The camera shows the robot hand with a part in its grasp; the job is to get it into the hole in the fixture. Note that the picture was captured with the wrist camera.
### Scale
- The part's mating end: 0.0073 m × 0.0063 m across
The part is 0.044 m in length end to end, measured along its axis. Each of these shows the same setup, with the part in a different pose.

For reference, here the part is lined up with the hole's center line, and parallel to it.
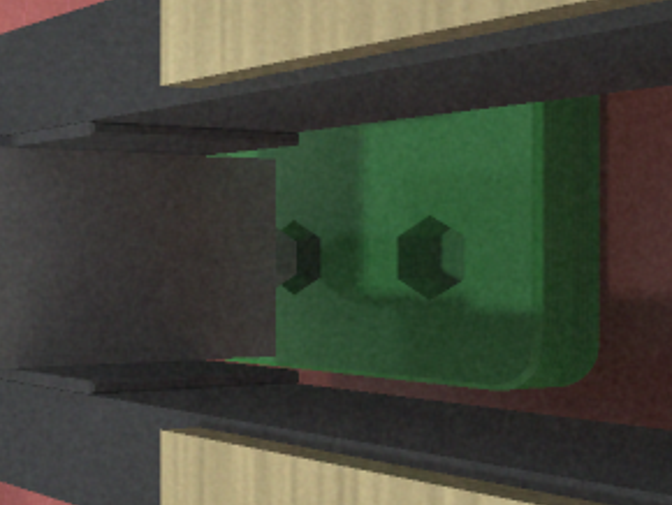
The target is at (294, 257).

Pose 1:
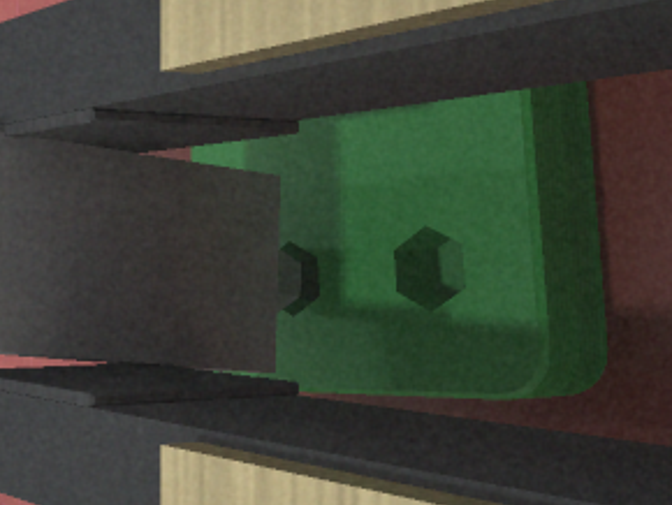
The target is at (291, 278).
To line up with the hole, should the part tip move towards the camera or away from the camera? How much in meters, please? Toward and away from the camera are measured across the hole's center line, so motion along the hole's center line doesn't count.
0.000 m
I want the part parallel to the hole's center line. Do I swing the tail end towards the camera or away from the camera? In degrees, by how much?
2° towards
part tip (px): (279, 281)
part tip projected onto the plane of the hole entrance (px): (288, 281)

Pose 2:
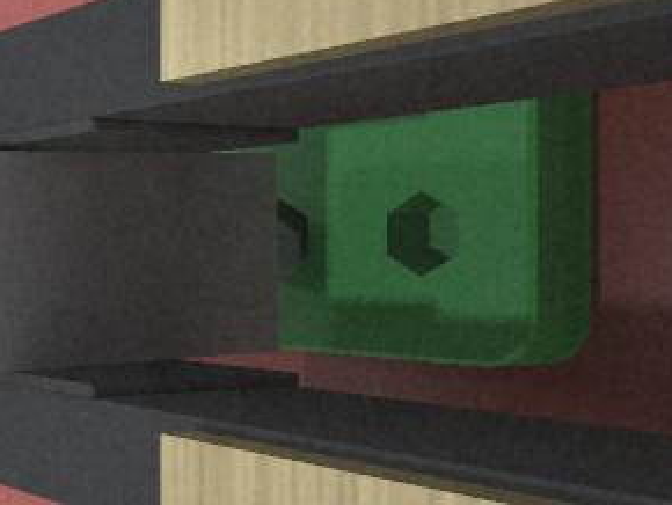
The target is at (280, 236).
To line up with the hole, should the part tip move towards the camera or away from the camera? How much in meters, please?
0.000 m
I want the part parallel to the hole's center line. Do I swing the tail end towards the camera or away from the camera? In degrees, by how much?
4° towards
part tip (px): (278, 251)
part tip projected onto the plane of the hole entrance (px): (281, 251)

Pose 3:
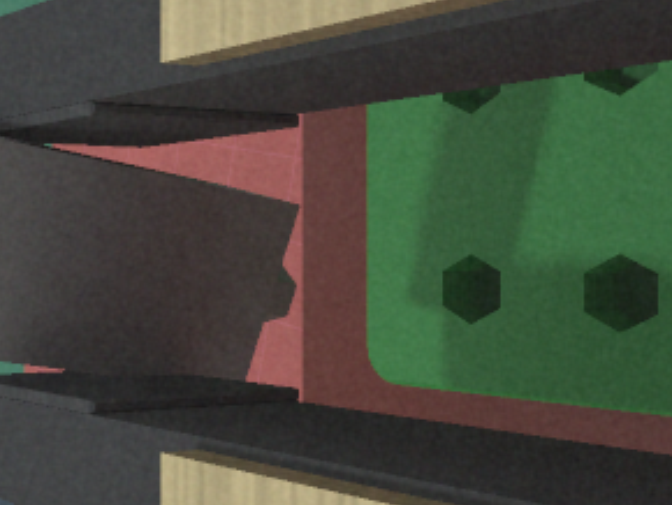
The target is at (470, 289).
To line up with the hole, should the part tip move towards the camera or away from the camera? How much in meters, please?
0.002 m towards
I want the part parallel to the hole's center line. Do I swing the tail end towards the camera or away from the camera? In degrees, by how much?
1° away
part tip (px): (271, 293)
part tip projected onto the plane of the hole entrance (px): (453, 290)

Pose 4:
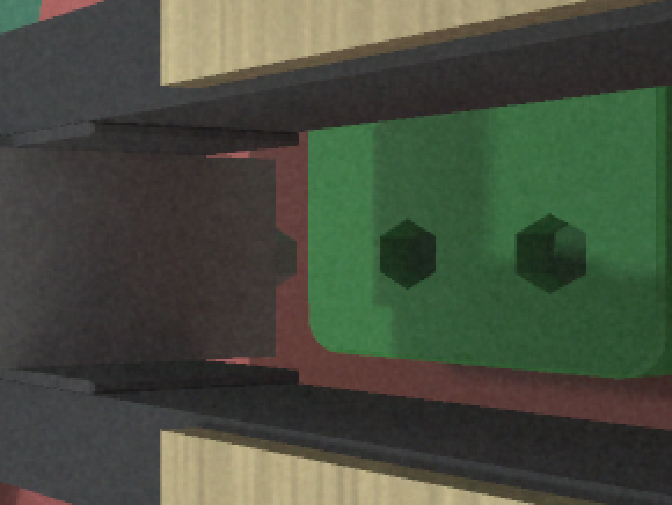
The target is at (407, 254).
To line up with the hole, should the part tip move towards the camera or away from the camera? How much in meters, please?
0.000 m
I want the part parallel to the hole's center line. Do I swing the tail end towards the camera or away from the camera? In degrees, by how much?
0°
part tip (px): (274, 257)
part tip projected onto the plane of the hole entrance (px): (406, 257)

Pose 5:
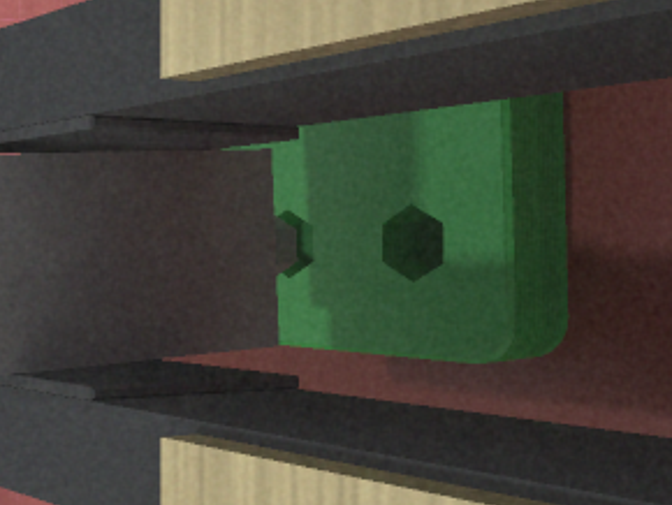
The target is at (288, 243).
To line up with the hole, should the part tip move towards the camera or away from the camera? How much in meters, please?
0.008 m away
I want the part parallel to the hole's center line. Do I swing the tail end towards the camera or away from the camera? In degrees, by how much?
0°
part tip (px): (274, 245)
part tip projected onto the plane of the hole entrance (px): (342, 241)
